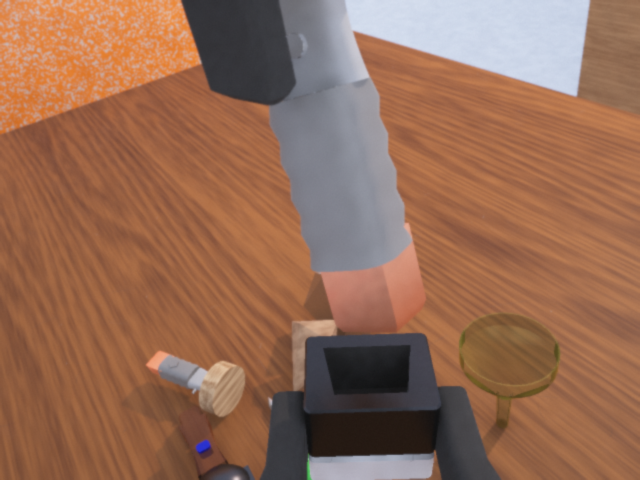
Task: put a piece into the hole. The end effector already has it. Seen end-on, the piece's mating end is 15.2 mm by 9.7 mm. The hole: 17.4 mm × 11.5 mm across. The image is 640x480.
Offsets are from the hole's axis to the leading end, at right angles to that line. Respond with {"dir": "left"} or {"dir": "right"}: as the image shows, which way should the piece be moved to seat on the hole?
{"dir": "left"}

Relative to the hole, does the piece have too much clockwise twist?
Yes.

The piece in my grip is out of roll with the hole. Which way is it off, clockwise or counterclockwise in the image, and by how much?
Clockwise, by 27°.

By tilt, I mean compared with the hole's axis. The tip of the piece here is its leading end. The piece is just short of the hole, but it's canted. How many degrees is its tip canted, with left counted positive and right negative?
-14°

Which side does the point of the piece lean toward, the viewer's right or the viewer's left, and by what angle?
The viewer's right, 14°

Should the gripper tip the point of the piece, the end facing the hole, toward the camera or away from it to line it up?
Away from it
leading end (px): (378, 320)
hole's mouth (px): (368, 368)
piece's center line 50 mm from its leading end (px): (304, 29)
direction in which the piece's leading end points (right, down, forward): [0.26, 0.93, 0.27]
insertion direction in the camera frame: [0.04, 0.80, 0.59]
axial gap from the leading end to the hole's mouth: 12.6 mm
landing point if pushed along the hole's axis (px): (377, 368)
